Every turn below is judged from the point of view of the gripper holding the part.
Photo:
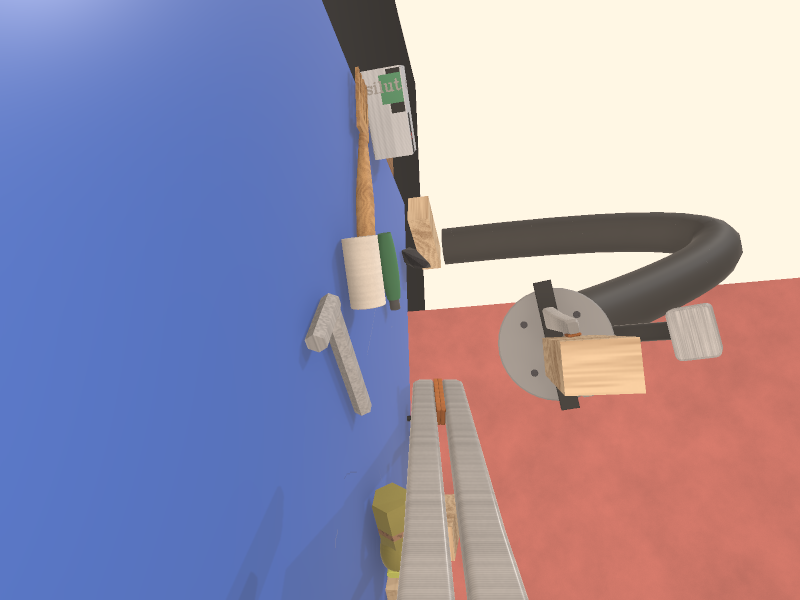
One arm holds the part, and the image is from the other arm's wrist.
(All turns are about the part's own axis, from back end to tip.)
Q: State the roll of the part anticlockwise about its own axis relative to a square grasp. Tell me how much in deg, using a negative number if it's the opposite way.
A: 7
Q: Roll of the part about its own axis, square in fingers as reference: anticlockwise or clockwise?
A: anticlockwise
